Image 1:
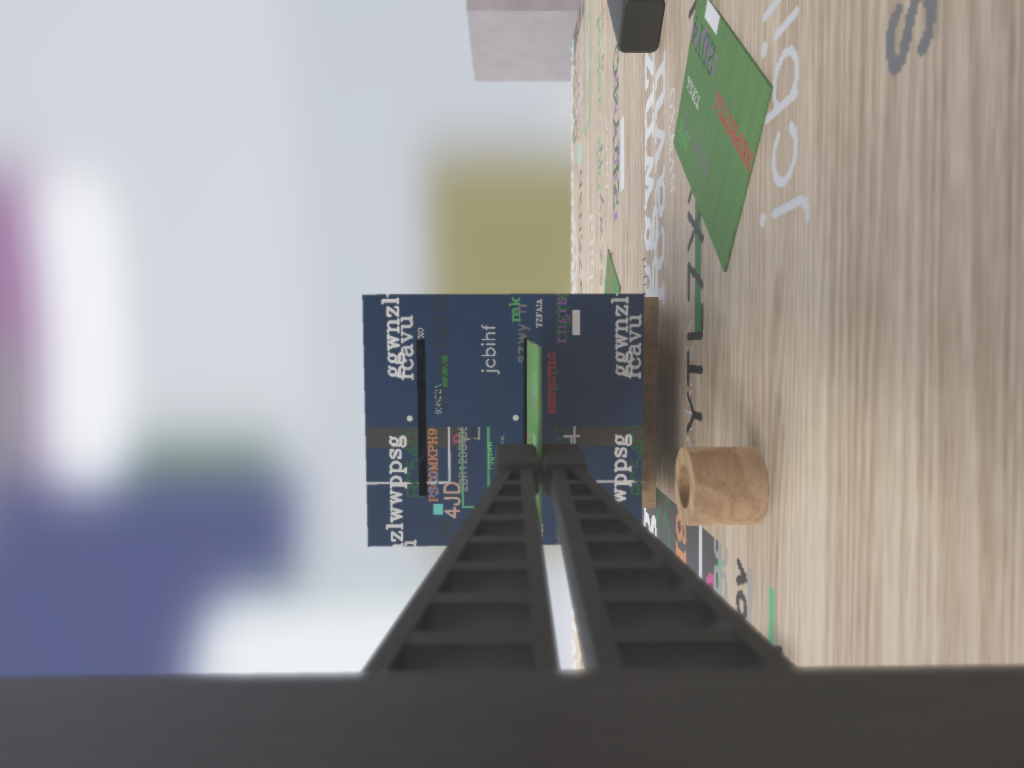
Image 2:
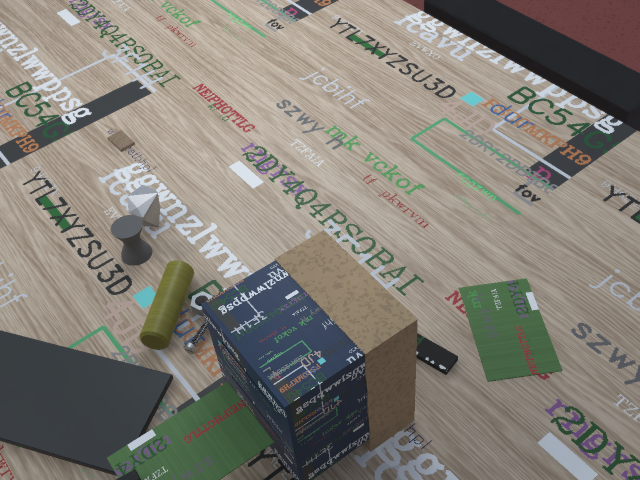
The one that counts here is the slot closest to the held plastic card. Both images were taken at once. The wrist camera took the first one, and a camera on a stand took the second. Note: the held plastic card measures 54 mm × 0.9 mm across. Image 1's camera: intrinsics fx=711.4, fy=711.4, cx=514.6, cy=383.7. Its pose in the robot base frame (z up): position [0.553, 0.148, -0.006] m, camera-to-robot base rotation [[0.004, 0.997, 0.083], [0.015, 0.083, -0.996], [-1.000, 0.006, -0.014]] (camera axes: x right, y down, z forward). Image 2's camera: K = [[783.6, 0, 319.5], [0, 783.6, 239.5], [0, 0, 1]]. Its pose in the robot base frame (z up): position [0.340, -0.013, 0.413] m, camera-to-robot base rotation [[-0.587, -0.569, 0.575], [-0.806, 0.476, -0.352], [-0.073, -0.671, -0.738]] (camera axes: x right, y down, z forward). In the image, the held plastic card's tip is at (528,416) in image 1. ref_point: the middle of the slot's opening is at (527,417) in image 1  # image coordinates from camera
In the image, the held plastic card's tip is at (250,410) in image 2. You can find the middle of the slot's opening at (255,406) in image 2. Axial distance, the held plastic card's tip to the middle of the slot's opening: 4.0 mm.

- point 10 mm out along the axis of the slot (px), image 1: (528,421)
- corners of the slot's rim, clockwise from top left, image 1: (523,338), (531,338), (532,495), (523,495)
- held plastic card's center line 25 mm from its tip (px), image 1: (530,427)
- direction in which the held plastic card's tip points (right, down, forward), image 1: [-0.01, -0.08, 1.00]
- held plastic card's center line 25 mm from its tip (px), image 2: (216,433)
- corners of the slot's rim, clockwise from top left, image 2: (231,375), (280,437), (280,439), (232,377)
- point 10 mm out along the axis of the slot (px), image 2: (241,415)
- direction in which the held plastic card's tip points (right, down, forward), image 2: [0.81, -0.47, 0.35]
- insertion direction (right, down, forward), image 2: [0.81, -0.48, 0.35]
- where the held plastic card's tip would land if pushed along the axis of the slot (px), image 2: (255,407)
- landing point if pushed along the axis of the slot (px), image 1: (527,415)
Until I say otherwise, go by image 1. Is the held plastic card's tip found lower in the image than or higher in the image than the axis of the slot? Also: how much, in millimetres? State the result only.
0.8 mm higher
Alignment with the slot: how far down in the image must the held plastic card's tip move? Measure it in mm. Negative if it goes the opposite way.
0.8
